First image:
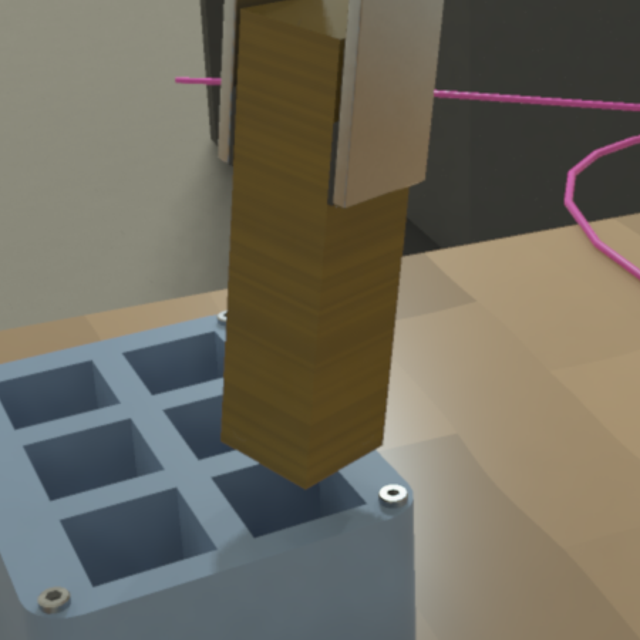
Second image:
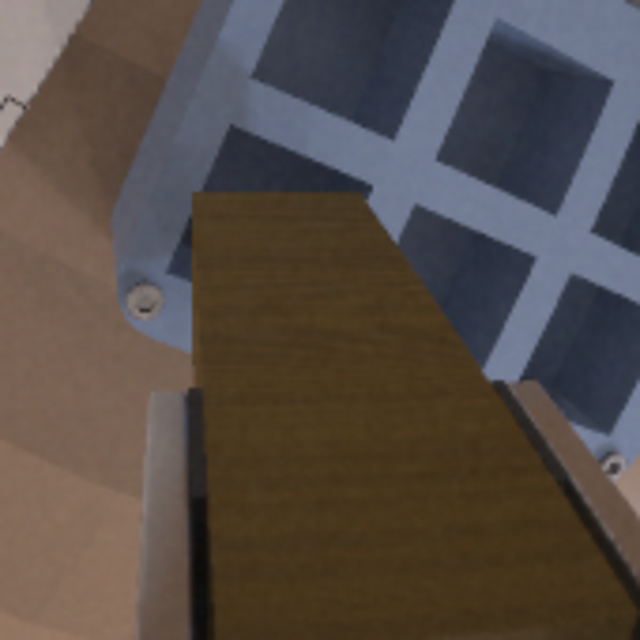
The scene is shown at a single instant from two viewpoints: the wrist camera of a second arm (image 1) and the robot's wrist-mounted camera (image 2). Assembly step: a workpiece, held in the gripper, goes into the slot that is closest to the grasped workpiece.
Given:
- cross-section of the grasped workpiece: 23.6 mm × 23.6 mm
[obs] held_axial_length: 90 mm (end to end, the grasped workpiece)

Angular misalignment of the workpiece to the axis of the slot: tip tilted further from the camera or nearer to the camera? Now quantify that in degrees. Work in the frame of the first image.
further, 1 deg

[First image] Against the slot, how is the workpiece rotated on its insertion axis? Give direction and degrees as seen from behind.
Anticlockwise 24°

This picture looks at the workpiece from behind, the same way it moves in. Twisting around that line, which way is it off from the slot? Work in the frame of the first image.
Counterclockwise.

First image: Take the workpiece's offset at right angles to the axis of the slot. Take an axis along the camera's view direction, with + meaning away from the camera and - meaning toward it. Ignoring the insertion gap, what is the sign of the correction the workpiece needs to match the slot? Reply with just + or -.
-

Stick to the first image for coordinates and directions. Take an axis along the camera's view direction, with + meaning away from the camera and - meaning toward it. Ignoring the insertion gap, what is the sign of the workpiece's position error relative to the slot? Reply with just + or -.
+

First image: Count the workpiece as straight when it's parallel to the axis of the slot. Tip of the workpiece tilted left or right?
Left

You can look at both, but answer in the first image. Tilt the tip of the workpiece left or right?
Right

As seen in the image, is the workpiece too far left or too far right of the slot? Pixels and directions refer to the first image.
Too far right

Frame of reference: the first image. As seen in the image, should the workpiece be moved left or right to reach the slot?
Left
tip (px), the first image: x=302, y=443
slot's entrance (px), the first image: x=287, y=490
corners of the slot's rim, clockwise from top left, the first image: x=210, y=477, x=317, y=447, x=367, y=503, x=254, y=538
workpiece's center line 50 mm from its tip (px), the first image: x=319, y=218
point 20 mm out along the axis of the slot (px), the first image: x=282, y=405
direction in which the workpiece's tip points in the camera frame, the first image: [-0.08, 0.92, 0.39]
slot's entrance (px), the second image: x=271, y=229
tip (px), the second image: x=274, y=270
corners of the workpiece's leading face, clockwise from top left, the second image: x=192, y=191, x=359, y=191, x=350, y=344, x=192, y=346
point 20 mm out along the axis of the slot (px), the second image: x=298, y=264
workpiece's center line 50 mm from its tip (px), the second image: x=324, y=450
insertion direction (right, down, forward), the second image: [-0.10, -0.19, 0.98]
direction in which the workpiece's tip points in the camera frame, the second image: [-0.01, -0.26, 0.97]
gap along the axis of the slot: 9.8 mm
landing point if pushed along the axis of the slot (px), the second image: x=262, y=253
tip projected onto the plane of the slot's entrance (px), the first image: x=304, y=484

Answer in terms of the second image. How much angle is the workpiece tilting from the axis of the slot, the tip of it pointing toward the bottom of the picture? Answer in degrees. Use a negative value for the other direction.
-4

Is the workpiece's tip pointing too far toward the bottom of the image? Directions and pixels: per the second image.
No

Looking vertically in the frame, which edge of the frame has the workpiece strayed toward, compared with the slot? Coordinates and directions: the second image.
The bottom edge

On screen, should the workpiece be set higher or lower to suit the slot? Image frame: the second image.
higher
